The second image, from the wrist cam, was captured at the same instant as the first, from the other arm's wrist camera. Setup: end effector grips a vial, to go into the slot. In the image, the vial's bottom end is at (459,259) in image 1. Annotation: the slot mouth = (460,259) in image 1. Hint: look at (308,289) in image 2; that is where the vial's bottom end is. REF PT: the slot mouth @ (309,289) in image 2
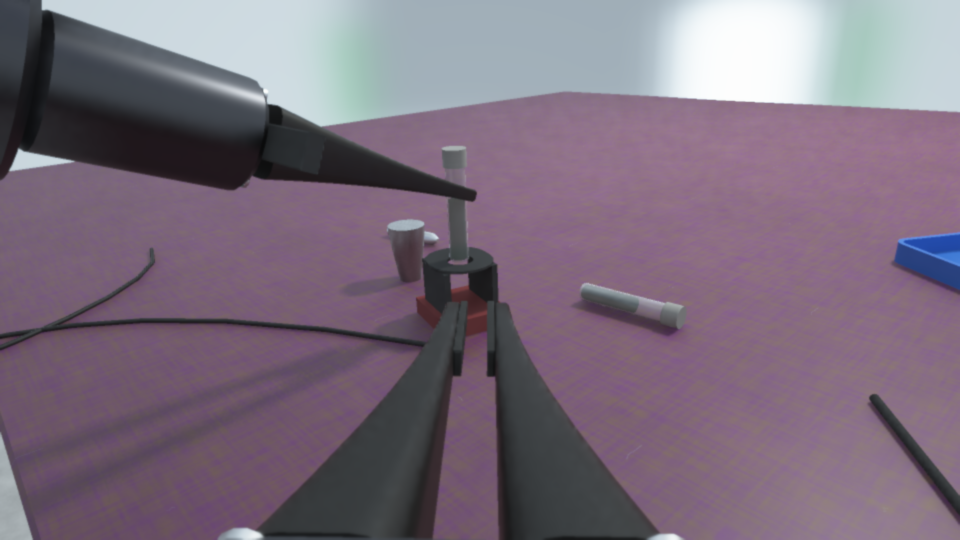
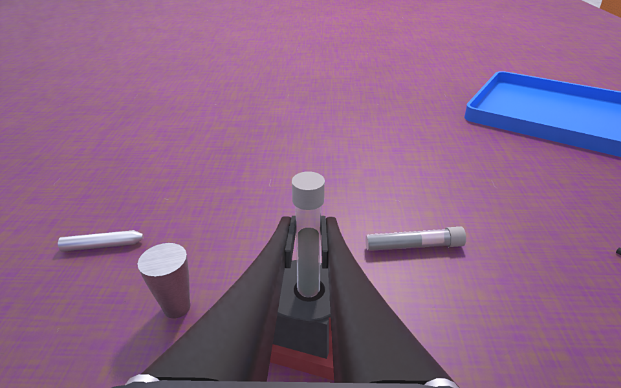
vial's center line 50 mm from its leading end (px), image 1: (454,157)
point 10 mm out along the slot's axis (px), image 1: (459,240)
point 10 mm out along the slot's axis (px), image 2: (308,272)
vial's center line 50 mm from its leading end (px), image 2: (308,190)
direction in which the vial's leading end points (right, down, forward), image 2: [0.00, 0.81, 0.59]
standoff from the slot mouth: 0.02 cm
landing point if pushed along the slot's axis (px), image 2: (308,289)
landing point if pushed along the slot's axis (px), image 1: (459,259)
